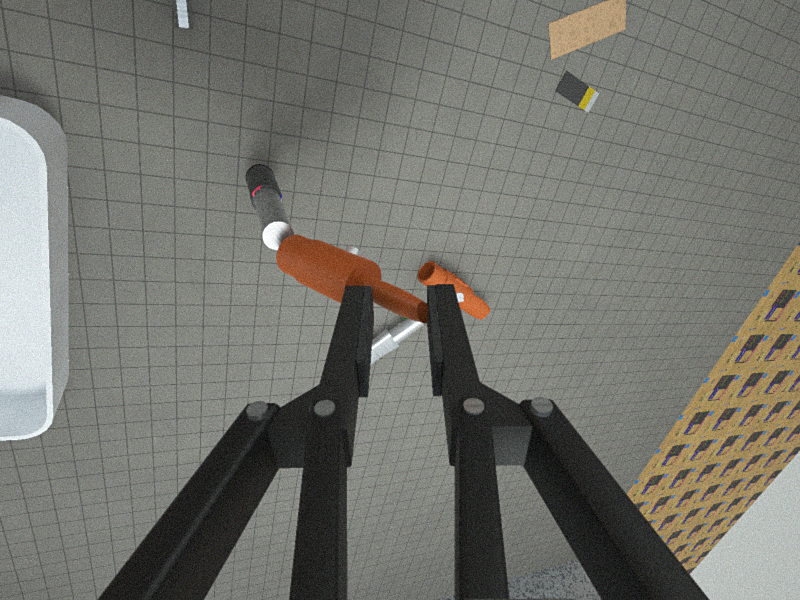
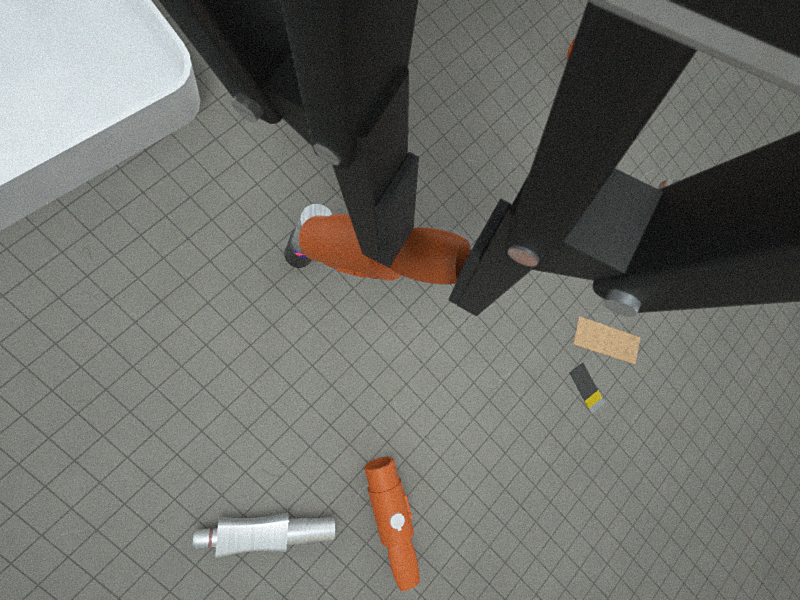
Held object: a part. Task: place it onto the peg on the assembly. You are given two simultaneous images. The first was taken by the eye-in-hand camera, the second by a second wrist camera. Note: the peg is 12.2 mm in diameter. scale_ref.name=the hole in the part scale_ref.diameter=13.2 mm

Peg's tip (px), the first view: (278, 236)
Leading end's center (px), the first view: (293, 254)
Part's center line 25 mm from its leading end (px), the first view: (334, 272)
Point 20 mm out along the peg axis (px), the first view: (285, 257)
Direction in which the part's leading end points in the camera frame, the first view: [-0.75, -0.33, 0.57]
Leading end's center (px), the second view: (318, 238)
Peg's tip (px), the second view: (317, 219)
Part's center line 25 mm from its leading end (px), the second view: (360, 244)
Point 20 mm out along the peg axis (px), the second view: (325, 205)
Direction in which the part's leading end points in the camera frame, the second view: [-0.67, -0.18, 0.72]
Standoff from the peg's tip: 0.0047 m
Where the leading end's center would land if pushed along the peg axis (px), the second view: (317, 240)
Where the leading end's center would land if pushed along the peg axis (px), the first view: (291, 249)

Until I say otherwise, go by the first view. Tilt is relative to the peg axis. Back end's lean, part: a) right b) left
a

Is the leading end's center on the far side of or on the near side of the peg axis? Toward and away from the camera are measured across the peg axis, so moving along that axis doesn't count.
Far side
